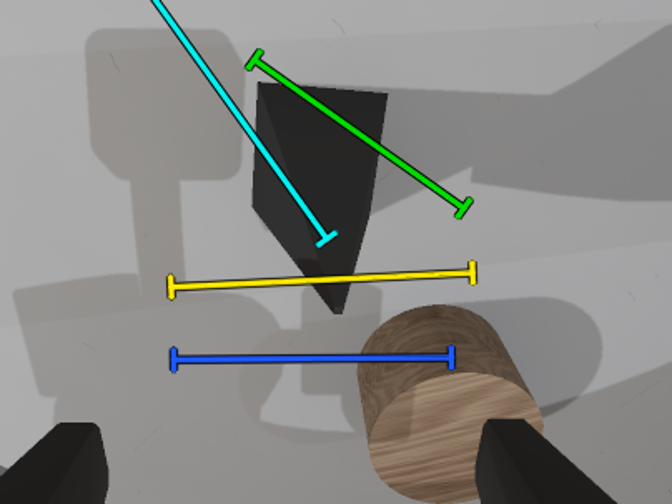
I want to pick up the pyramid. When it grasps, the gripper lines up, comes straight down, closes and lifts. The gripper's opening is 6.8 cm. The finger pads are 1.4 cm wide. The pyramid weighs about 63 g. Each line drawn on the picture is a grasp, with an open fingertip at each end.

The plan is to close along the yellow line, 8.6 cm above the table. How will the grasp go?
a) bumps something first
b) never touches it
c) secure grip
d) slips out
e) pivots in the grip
c
